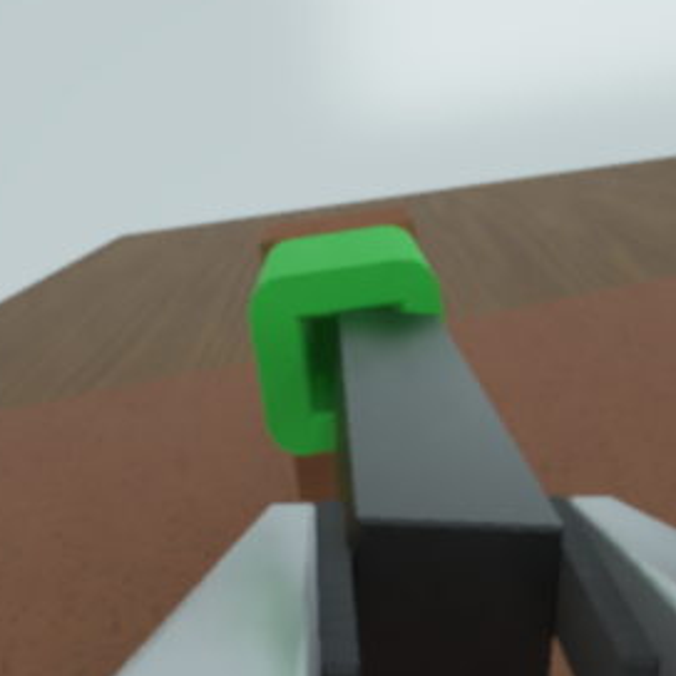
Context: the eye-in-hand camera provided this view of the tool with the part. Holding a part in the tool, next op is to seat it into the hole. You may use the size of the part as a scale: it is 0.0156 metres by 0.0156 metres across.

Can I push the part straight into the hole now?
Not yet. Turn the part 11 deg anticlockwise, as seen from its back end. Move the part 4.4 mm to the left and 0.5 mm toward the bottom of the picture. Then push it straight in.
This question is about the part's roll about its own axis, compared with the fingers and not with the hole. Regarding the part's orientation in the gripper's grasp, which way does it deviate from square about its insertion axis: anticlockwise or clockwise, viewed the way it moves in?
Clockwise
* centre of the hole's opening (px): (356, 361)
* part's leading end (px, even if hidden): (384, 358)
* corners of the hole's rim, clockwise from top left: (300, 320), (399, 306), (412, 401), (315, 415)
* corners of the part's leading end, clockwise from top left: (340, 311), (433, 315), (427, 405), (336, 401)
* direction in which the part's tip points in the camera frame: [-0.01, -0.19, 0.98]
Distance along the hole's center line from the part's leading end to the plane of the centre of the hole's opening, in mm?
Can't tell exactly from nearly end-on: probably 0 to 8 mm. A look from the side would help.
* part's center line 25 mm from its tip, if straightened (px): (393, 398)
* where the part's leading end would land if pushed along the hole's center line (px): (384, 358)
